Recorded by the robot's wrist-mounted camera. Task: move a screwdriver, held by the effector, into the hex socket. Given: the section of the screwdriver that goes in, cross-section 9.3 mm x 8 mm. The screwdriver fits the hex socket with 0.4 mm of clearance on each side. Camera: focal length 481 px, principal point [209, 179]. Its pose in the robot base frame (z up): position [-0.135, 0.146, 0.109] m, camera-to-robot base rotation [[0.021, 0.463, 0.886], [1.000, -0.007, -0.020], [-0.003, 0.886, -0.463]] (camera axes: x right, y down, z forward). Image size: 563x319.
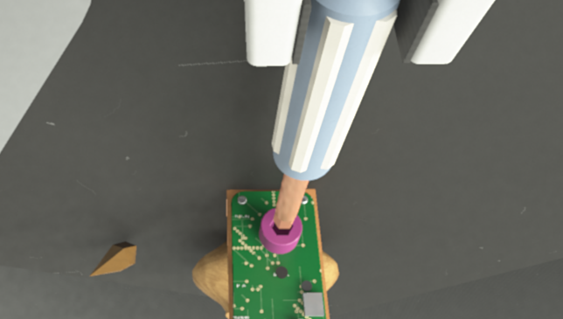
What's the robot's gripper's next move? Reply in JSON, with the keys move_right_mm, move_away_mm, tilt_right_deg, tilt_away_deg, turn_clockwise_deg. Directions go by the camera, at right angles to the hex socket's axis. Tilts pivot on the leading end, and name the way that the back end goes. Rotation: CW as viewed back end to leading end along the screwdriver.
{"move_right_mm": -0.2, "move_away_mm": 0.3, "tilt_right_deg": 0, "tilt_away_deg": 0, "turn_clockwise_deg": 0}
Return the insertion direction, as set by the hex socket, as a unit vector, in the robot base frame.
[1.00, 0.00, 0.00]
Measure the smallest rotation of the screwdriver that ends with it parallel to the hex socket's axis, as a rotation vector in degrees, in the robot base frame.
[0, 0, 0]
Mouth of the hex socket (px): [281, 225]
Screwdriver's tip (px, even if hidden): [283, 220]
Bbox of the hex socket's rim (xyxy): [271, 216, 292, 234]
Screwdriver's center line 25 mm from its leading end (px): [290, 196]
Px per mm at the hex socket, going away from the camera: 2.0
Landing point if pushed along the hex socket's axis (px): [281, 226]
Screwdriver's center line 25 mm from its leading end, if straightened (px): [290, 196]
